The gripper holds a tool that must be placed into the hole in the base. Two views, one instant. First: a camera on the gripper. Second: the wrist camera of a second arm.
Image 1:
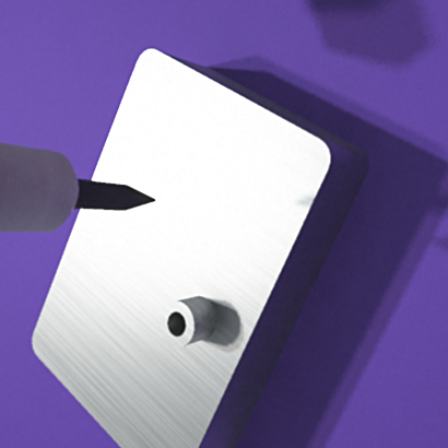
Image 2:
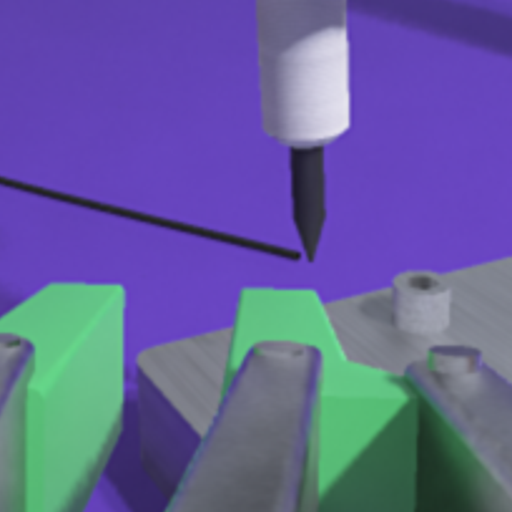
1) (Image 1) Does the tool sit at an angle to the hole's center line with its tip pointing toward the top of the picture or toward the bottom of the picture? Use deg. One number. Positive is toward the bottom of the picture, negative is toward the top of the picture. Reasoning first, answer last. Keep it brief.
Tip at (155, 200)
30 mm back along its center line: (21, 189)
If it were straight, that would be at (19, 199)
The difference has a component of 9.4 px toward the top of the picture
At about 5.94 px/mm, that's 9.4 / 5.94 = 1.6 mm
Its back end leans asin(1.6 / 30) = 3° that way, so its tip points toward the bottom of the picture
So: +3
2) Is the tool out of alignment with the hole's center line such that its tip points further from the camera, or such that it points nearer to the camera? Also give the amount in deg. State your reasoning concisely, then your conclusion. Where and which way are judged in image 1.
If it were straight, the tool would be seen about 46° from end-on
It's seen about 45° from end-on
Its back end leans 46 - 45 = 1° nearer to the camera, so its tip points further from the camera
So: further, 1°
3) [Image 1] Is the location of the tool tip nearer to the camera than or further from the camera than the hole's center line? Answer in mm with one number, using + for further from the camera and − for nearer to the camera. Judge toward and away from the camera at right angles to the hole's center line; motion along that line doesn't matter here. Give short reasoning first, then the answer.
Image 1: tip at (155, 200), hole at (176, 324)
Image 2: tip at (311, 261), hole at (421, 282)
Let g be the gap along the axis, d the offset away from image 1's camera, and s the offset downward in image 1
s ≈ -28.4 mm
In image 1 it looks -0.8 mm out along the axis: 0.7 g + 0.7 d + 0.1 s = -0.8
In image 2 it looks 2.6 mm out along the axis: 0.9 g - 0.13 d + 0.41 s = 2.6
Solving: g = 14.2 mm, d = -11.3 mm
So: -11.3
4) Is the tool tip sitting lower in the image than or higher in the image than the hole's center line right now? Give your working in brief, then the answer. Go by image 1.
Tip at (155, 200), hole at (176, 324)
Gap along the axis ≈ 14.2 mm
Pushed straight in, it lands at (199, 200)
Its miss has a component of 119.2 px toward the top of the picture
Scale that way ≈ 4.2 px/mm
Offset = 119.2 / 4.2 = 28.4 mm
So: higher
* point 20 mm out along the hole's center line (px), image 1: (107, 343)
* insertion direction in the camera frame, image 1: [0.46, 0.05, 0.89]
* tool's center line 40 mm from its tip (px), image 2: (302, 37)
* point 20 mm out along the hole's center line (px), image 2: (426, 185)
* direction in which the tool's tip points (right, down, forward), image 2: [0.06, 0.92, 0.39]
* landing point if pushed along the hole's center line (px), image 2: (310, 335)
